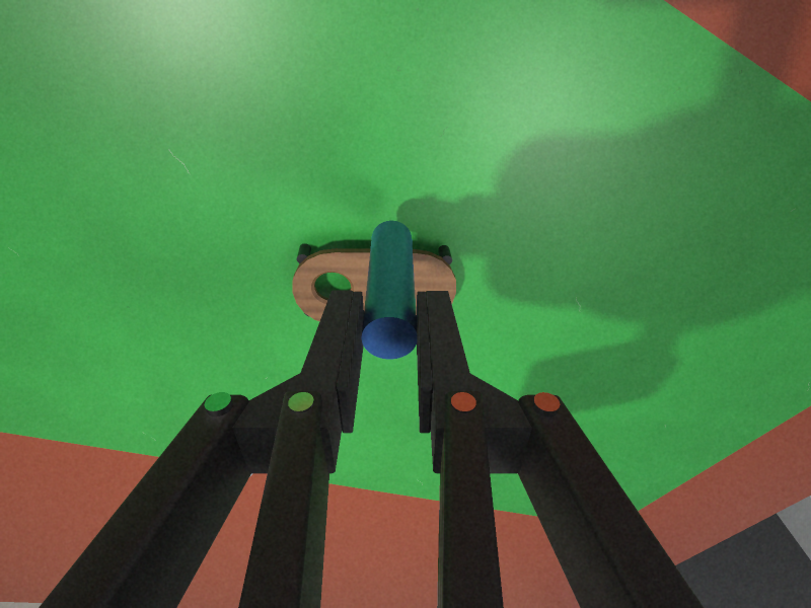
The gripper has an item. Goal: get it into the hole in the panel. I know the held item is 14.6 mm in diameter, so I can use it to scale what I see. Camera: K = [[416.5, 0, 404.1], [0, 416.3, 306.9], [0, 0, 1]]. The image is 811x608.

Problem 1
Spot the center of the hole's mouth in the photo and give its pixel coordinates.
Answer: (332, 289)

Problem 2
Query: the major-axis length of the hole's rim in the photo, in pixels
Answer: 37 px

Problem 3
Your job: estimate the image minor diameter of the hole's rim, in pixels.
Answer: 29 px

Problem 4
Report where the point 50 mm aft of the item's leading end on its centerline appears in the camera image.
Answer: (389, 327)

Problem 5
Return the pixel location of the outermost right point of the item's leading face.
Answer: (411, 240)

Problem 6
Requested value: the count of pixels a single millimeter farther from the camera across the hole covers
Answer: 1.9

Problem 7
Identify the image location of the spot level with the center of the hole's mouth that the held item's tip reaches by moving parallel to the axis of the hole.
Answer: (390, 224)

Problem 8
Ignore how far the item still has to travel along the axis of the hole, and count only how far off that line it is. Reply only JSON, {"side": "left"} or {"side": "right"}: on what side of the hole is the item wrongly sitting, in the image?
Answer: {"side": "right"}

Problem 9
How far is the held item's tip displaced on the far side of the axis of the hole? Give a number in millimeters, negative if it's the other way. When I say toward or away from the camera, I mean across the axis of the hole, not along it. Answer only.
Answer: -32.3

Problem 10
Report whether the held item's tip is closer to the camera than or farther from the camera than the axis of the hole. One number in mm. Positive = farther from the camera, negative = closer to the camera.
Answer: -32.3

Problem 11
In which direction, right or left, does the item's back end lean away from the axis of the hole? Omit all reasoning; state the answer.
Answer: Left

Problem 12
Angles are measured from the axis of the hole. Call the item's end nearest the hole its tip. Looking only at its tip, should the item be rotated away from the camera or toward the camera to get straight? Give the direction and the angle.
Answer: Toward the camera, 2.3°

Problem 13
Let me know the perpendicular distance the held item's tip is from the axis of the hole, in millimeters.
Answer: 39.2 mm
